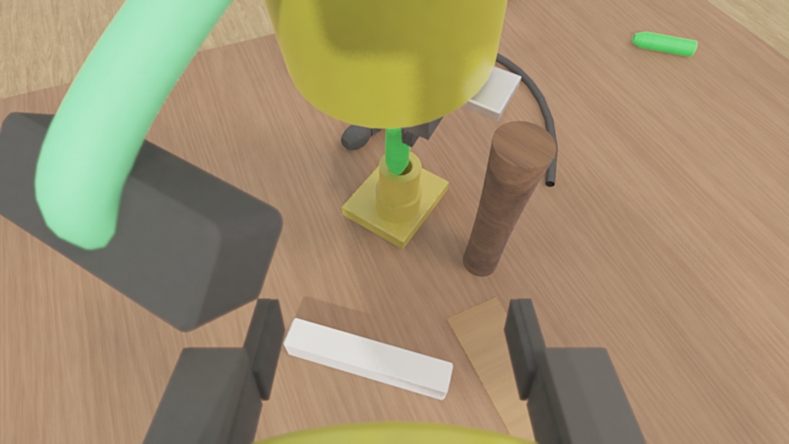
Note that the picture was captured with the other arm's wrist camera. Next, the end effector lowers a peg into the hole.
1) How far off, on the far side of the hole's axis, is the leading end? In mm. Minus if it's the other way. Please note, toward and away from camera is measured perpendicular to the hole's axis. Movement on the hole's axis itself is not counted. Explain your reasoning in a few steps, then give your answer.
Leading end at (396, 169), hole at (400, 165)
Gap along the axis ≈ 0.1 mm
Pushed straight in, it lands at (396, 170)
Its miss has a component of 4.9 px nearer to the camera
Scale that way ≈ 1.41 px/mm
Offset = 4.9 / 1.41 = 3.5 mm
Answer: -3.5
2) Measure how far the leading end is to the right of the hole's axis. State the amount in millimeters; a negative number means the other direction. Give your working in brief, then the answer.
Leading end at (396, 169), hole at (400, 165)
Gap along the axis ≈ 0.1 mm
Pushed straight in, it lands at (396, 170)
Its miss has a component of 3.6 px to the left
Scale that way ≈ 1.83 px/mm
Offset = 3.6 / 1.83 = 2.0 mm
Answer: -2.0
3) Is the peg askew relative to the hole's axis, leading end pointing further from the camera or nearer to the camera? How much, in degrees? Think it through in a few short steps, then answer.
Leading end at (396, 169)
30 mm back along its center line: (398, 130)
If it were straight, that would be at (398, 130)
The difference has a component of 0.0 px nearer to the camera
At about 1.48 px/mm, that's 0.0 / 1.48 = 0.0 mm
Its back end leans asin(0.0 / 30) = 0° that way
Answer: 0 degrees
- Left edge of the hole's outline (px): (388, 164)
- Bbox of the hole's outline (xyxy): [388, 156, 412, 174]
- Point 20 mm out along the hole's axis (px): (401, 140)
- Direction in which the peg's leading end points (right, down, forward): [-0.03, 0.55, 0.83]
